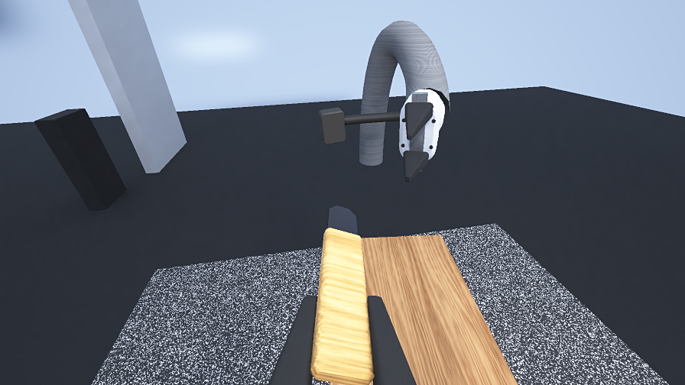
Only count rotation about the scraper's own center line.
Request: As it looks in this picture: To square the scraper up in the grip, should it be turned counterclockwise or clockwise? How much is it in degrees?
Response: 18° counterclockwise
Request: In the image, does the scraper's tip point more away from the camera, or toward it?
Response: Away
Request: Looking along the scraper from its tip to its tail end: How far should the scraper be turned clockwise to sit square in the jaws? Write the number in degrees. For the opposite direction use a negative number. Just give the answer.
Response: 18
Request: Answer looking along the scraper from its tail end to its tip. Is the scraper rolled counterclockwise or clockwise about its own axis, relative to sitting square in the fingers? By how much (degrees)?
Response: 18° clockwise
